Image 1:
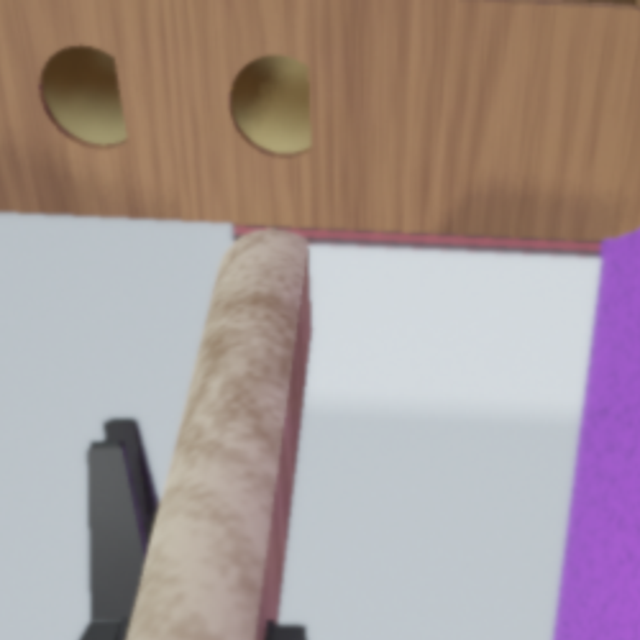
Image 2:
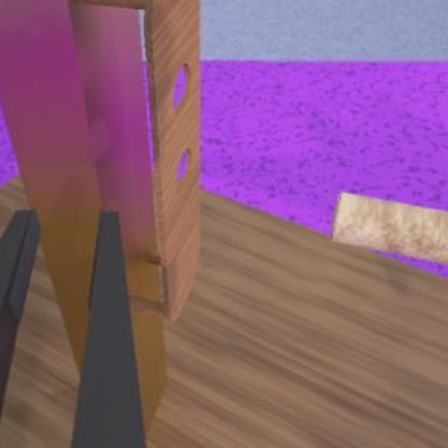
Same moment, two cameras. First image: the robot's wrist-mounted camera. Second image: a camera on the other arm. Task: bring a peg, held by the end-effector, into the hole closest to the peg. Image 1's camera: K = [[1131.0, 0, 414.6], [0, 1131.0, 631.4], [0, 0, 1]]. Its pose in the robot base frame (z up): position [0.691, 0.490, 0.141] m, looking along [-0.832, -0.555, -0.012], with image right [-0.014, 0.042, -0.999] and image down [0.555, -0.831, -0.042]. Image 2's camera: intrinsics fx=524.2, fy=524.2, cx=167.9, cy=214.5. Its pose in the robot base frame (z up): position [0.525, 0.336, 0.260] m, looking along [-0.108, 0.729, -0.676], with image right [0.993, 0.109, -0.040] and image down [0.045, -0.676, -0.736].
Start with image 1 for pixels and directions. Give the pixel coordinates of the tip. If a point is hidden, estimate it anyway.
(277, 283)
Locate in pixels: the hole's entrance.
(279, 108)
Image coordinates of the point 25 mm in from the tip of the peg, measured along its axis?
(257, 404)
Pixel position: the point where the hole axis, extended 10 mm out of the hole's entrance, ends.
(272, 139)
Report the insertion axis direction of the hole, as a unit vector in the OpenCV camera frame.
[0.02, -0.74, 0.67]
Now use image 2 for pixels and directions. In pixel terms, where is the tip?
(334, 216)
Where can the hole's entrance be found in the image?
(184, 172)
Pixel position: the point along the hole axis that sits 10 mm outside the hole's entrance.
(216, 178)
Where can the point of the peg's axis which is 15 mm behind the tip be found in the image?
(389, 227)
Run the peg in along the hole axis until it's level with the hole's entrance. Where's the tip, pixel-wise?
(183, 186)
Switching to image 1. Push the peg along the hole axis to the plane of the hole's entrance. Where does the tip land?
(310, 119)
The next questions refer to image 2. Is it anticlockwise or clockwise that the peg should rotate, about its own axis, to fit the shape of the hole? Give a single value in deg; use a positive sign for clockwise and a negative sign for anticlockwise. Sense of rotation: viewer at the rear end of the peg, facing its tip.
1
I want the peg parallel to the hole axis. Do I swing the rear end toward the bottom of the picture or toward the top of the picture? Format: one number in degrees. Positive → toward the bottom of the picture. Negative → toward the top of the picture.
0
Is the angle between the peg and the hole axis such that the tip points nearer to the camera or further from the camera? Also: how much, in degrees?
2° nearer
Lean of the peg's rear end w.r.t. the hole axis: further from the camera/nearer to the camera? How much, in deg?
2° further
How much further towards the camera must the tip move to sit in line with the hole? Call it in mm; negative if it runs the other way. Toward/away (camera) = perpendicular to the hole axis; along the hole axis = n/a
1.8
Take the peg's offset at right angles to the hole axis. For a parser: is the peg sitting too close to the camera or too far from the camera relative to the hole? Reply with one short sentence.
It is too far from the camera.
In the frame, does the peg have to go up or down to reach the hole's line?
It has to go up in the frame.
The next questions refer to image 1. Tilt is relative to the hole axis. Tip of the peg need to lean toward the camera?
Yes
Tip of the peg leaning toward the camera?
No
